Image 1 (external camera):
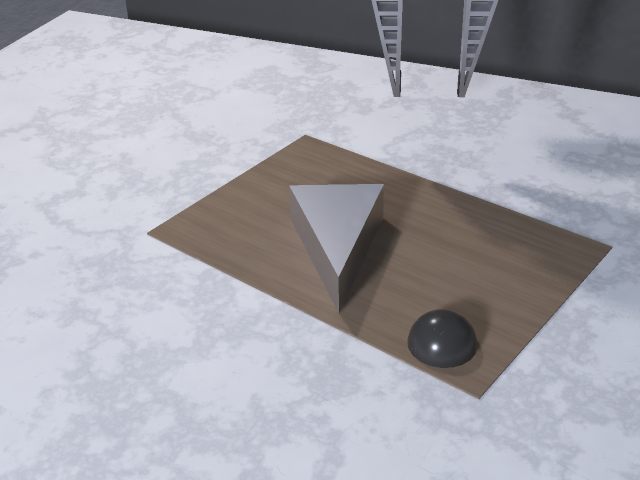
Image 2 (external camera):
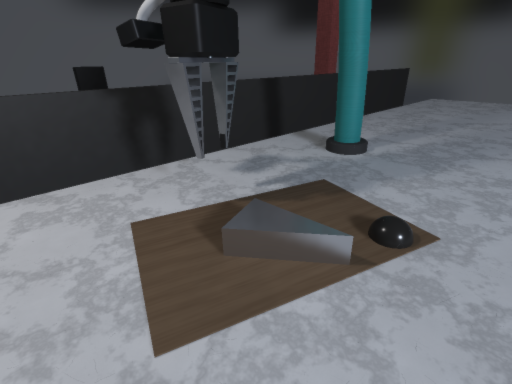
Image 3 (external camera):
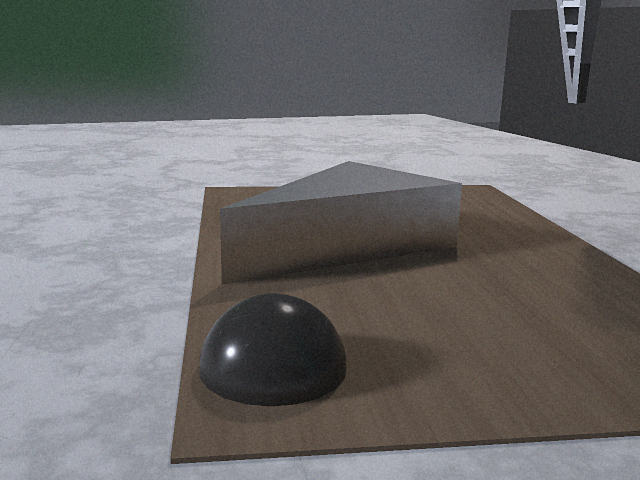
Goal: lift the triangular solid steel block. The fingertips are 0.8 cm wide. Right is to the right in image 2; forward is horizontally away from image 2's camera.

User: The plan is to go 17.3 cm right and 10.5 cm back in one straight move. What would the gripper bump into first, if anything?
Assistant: Nothing
